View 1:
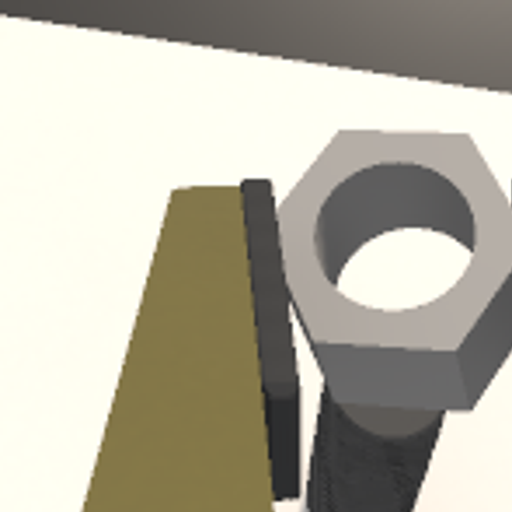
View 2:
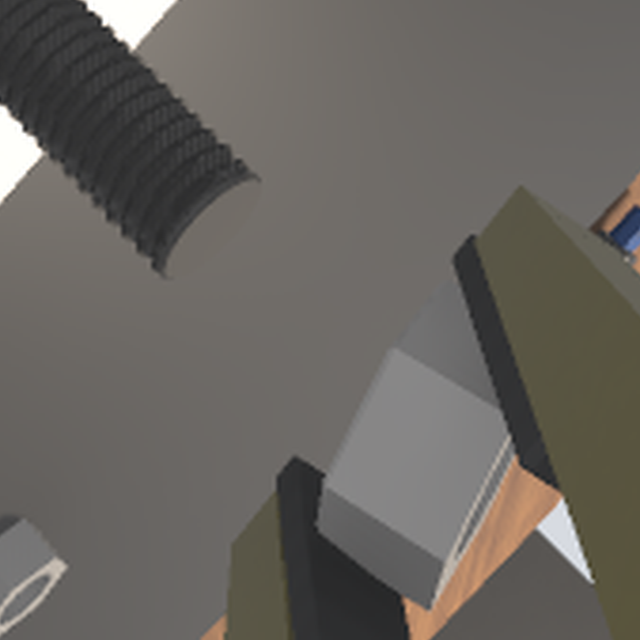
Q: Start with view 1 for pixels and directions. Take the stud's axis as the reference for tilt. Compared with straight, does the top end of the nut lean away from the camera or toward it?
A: away
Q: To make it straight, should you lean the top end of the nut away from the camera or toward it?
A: toward
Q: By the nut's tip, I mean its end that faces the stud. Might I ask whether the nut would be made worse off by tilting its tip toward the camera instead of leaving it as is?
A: Yes
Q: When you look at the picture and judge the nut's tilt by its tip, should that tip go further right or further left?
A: The tip should go further left.
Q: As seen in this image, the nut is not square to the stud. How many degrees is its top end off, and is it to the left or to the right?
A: 15 degrees, to the left
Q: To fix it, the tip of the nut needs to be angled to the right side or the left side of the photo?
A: It needs to be angled to the left side.
